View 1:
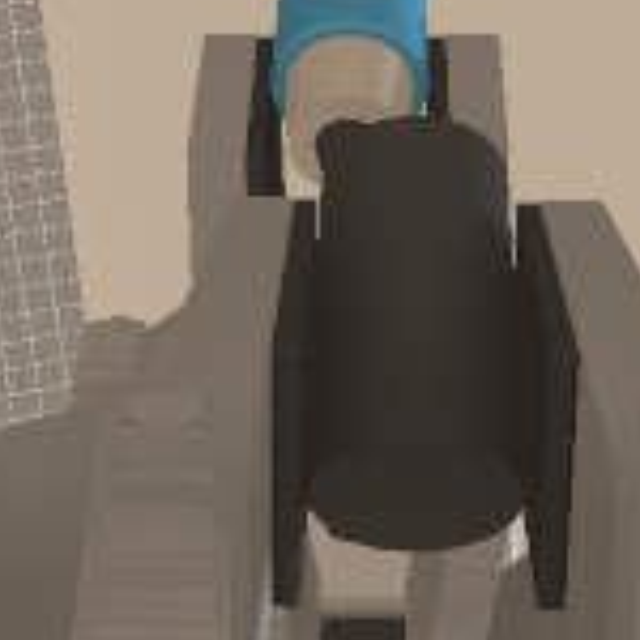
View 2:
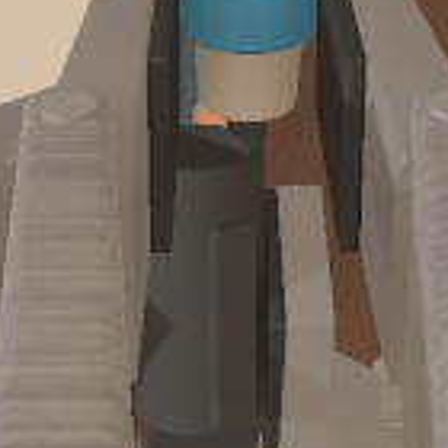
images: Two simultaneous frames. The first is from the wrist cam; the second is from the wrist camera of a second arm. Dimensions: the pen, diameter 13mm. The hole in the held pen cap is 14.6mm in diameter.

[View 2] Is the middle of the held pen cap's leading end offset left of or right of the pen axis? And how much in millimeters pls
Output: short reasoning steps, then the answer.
Leading end at (195, 145), pen at (247, 143)
Gap along the axis ≈ 1.6 mm
Pushed straight on, it lands at (195, 134)
Its miss has a component of 52.0 px left
Scale that way ≈ 8.16 px/mm
Offset = 52.0 / 8.16 = 6.4 mm
So: Left, 6.4 mm
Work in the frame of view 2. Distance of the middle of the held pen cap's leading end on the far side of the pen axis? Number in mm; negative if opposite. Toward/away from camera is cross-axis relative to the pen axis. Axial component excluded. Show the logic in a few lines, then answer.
View 2: leading end at (195, 145), pen at (247, 143)
View 1: leading end at (414, 177), pen at (346, 186)
Let g be the gap along the axis, d the offset away from view 2's camera, and s the offset to the right in view 2
s ≈ -6.4 mm
In view 2 it looks 0.3 mm out along the axis: 0.87 g - 0.49 d - 0.01 s = 0.3
In view 1 it looks -1.1 mm out along the axis: 0.63 g - 0.77 d + 0.04 s = -1.1
Solving: g = 1.6 mm, d = 2.4 mm
So: 2.4
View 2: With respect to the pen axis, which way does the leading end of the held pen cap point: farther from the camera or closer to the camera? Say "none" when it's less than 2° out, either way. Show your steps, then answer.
Leading end at (195, 145)
30 mm back along its center line: (198, 371)
If it were straight, that would be at (196, 347)
The difference has a component of 27.1 px closer to the camera
At about 5.15 px/mm, that's 27.1 / 5.15 = 5.3 mm
Its rear end leans asin(5.3 / 30) = 10° that way, so its leading end points farther from the camera
So: Farther
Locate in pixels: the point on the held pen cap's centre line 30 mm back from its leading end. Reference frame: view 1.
(416, 459)
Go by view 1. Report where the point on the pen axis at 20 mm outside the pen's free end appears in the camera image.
(341, 336)
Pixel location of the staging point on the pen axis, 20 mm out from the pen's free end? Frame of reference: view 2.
(246, 283)
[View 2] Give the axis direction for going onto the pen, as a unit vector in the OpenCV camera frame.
[0.00, -0.95, -0.32]
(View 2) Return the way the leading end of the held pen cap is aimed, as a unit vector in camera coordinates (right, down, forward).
[-0.01, -0.99, -0.15]
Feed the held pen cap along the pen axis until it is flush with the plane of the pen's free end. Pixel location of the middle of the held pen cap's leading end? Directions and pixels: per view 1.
(414, 166)
